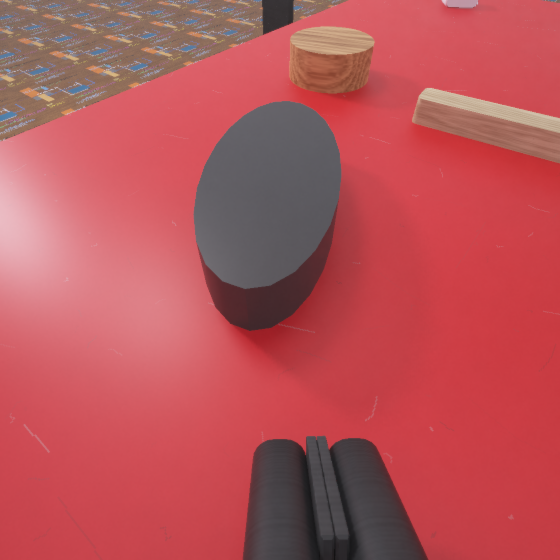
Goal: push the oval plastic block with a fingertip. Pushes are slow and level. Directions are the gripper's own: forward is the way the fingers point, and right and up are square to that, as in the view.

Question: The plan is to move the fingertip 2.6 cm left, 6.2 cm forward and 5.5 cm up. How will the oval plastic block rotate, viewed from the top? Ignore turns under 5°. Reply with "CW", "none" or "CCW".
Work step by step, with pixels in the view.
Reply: The push goes from (315, 455) to (237, 239).
In the view, it goes mostly up.
The center of mass is at (272, 192).
The push's line passes left of the center of mass.
Pushing up, left of the center of mass, turns it clockwise.
Answer: CW

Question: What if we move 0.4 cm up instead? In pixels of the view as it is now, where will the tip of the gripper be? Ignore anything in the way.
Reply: (315, 440)

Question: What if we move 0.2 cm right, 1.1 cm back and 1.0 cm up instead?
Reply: (328, 444)
